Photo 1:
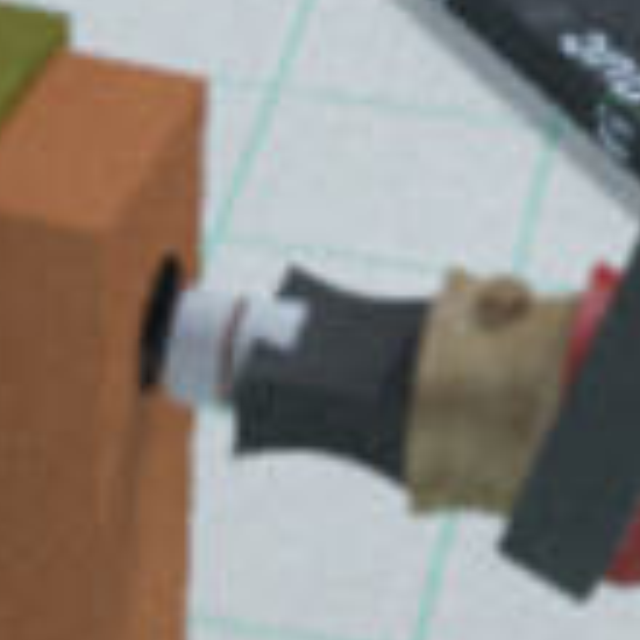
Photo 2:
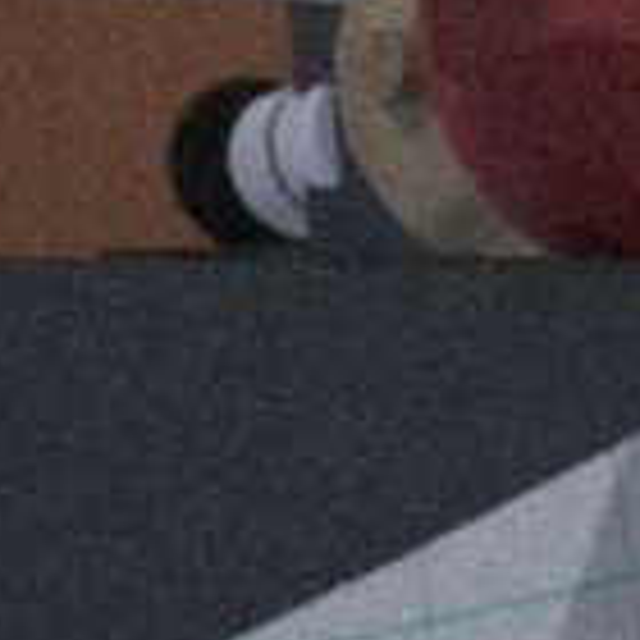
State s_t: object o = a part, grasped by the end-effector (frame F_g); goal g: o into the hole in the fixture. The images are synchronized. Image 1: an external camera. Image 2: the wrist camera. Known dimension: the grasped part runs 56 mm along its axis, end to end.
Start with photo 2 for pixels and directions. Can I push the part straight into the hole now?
No. Tilt the part's back end 3° down in the image, pivoting on its tip. Shift the part 1 mm closer to the camera. Then slide it straight in.
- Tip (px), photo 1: (181, 343)
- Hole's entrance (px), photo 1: (159, 322)
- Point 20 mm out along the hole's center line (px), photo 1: (398, 376)
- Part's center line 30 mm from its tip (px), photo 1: (549, 412)
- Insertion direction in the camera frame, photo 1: [-0.94, -0.15, 0.31]
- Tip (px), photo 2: (299, 166)
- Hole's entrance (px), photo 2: (260, 168)
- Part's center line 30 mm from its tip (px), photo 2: (600, 66)
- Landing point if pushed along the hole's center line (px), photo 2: (282, 170)
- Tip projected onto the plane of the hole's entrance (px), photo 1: (158, 338)
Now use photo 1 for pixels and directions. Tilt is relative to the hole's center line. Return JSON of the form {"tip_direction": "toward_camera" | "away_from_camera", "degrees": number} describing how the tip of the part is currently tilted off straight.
{"tip_direction": "toward_camera", "degrees": 2}
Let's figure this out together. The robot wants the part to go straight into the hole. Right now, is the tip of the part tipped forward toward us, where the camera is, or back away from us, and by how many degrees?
Forward toward us, 2 degrees.
